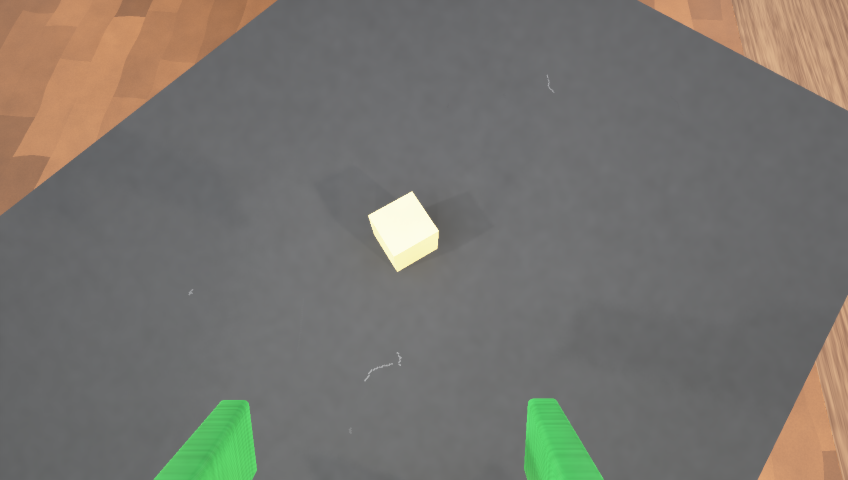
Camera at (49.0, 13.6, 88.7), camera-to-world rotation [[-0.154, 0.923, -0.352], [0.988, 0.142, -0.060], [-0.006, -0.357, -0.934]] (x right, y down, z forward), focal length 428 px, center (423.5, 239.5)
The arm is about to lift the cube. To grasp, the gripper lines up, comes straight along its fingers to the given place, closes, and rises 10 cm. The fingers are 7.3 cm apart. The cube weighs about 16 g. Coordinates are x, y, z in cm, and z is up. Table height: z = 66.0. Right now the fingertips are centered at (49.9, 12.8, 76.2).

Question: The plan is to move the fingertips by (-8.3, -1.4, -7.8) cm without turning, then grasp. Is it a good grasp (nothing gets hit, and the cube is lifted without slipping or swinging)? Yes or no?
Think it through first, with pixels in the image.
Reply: Open fingertips: (333, 244) and (476, 243)
Their height above the table: 2.3 cm
Way in: clear.
The fingers overlap it by 0.7 cm from their tips.
They meet a corner or a slope.
That's too steep for friction to hold.
Answer: No

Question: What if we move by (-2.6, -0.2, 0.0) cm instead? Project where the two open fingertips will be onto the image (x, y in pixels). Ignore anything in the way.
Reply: (271, 339) and (524, 338)

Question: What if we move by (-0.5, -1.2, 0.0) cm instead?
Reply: (217, 411) and (484, 410)

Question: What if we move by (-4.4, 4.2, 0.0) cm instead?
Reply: (433, 301) and (679, 300)

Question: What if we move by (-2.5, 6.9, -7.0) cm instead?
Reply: (484, 389) and (653, 389)

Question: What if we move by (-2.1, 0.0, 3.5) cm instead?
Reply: (219, 340) and (569, 339)

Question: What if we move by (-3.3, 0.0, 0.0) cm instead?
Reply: (286, 315) and (533, 313)
